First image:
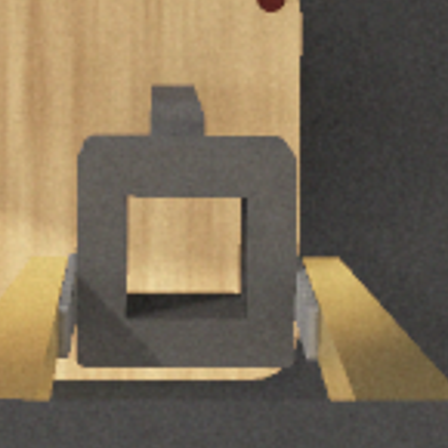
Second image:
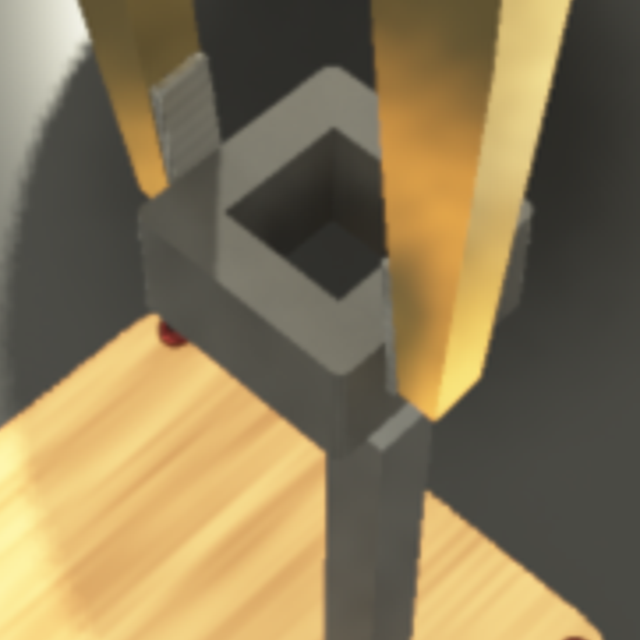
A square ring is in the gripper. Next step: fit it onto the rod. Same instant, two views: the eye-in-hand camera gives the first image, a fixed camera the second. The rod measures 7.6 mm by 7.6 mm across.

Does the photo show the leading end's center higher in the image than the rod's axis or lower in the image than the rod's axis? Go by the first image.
Lower

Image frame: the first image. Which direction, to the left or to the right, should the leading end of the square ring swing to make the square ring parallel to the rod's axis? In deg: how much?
0°

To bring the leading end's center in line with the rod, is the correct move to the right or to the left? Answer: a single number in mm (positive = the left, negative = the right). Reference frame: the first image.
0.3
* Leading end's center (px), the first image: (184, 236)
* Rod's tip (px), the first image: (177, 147)
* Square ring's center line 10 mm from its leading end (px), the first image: (185, 252)
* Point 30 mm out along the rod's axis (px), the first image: (182, 179)
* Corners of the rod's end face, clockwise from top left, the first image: (150, 119), (206, 119), (205, 175), (149, 175)
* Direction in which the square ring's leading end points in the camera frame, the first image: [-0.02, 0.00, 1.00]
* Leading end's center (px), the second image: (334, 303)
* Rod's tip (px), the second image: (380, 405)
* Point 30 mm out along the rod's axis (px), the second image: (390, 219)
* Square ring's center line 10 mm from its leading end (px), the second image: (335, 233)
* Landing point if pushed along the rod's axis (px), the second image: (331, 453)
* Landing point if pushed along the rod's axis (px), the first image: (180, 202)

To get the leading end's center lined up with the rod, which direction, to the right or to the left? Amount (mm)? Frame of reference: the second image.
4.7 mm right

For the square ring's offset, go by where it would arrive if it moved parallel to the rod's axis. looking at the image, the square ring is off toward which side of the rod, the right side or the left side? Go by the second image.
the left side
